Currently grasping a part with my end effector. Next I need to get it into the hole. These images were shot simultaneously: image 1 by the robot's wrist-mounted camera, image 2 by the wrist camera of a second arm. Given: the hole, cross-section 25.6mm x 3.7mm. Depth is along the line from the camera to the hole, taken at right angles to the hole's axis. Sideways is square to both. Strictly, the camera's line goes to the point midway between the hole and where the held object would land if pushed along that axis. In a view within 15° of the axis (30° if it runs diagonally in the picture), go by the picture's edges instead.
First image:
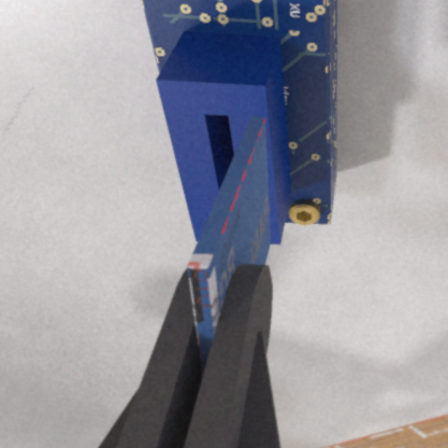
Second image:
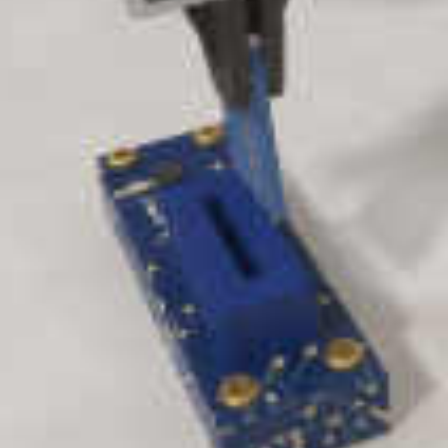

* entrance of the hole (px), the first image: (226, 173)
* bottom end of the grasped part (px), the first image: (261, 182)
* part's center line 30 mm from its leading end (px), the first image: (212, 335)
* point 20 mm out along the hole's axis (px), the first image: (192, 274)
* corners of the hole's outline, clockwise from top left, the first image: (204, 114), (228, 115), (244, 222), (224, 221)
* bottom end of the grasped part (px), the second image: (259, 191)
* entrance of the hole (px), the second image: (230, 234)
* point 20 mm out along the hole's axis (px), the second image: (215, 140)
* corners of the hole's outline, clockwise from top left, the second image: (198, 198), (217, 192), (265, 274), (244, 280)
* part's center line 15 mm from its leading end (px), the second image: (245, 112)
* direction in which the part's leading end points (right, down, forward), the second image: [0.10, 0.87, 0.49]
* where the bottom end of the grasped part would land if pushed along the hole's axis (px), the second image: (262, 213)
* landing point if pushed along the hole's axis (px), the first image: (267, 161)

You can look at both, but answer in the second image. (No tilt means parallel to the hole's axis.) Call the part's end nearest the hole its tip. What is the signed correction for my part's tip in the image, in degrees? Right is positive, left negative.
-1.9°

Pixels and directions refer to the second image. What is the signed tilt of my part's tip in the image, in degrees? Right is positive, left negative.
1.9°

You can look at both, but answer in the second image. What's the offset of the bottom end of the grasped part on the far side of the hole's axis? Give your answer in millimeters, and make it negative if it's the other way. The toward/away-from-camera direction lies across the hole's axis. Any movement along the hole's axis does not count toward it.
4.9

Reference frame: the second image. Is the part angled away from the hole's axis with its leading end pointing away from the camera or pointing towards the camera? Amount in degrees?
towards, 11.7 degrees

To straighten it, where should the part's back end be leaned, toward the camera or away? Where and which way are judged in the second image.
It should be leaned toward the camera.

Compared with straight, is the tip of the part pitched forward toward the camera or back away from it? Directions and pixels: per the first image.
The tip is pitched back away from the camera.

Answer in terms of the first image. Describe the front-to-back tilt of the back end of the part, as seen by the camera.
Leaning toward the camera

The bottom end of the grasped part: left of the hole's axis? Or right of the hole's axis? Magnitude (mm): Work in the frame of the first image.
right, 5.9 mm

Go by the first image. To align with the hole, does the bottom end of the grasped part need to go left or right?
left
